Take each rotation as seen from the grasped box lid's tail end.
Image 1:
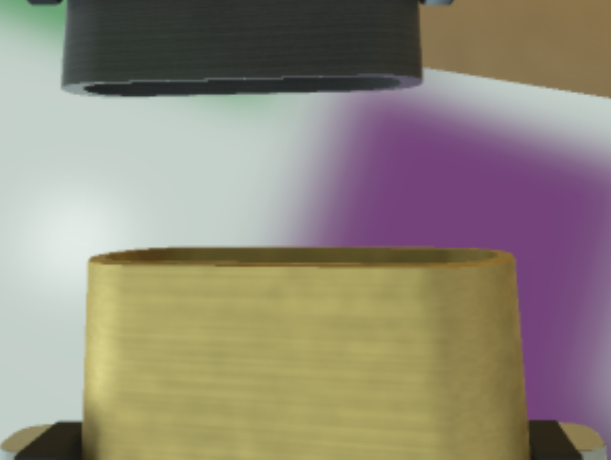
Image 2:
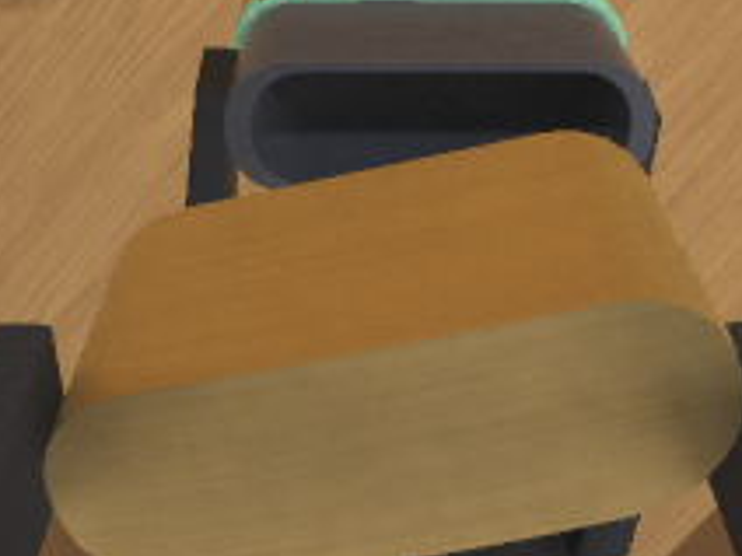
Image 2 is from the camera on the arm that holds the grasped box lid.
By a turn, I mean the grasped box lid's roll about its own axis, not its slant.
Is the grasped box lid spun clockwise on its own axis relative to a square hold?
no
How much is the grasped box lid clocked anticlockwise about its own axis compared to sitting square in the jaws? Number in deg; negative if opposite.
13.1
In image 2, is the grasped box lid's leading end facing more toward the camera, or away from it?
away
